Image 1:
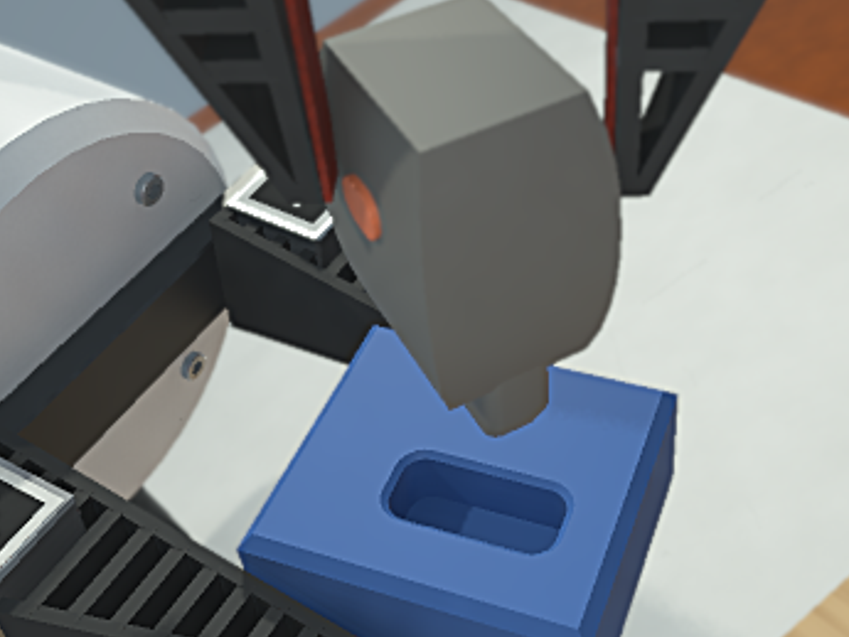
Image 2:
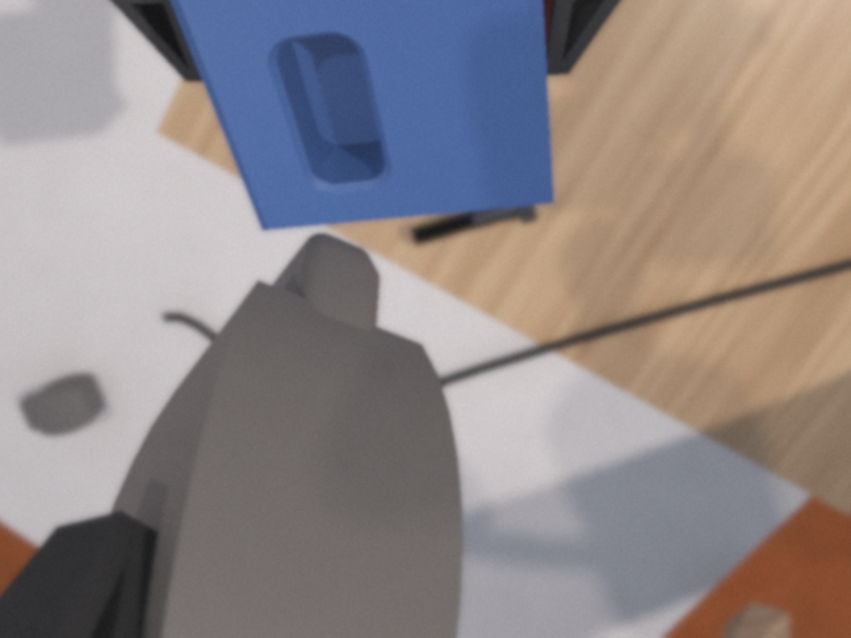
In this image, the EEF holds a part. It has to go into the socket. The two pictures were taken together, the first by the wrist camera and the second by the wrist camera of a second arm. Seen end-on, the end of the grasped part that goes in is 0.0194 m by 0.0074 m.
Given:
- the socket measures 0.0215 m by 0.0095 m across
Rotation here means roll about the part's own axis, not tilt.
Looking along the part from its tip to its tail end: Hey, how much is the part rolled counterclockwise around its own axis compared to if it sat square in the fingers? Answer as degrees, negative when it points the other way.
-30
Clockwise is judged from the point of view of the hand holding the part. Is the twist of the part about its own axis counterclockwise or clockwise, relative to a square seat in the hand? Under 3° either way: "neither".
counterclockwise
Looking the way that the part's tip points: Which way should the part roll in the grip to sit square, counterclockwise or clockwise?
clockwise
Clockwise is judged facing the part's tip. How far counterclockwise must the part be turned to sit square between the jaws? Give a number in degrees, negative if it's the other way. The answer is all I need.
30
